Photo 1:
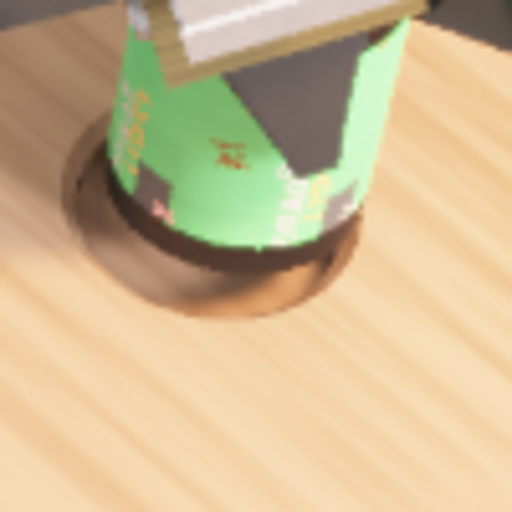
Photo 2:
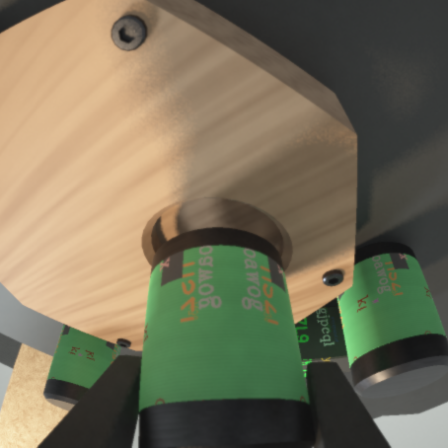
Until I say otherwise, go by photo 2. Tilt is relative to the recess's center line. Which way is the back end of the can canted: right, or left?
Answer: It's canted right.
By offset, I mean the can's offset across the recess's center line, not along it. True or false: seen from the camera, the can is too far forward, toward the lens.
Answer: False
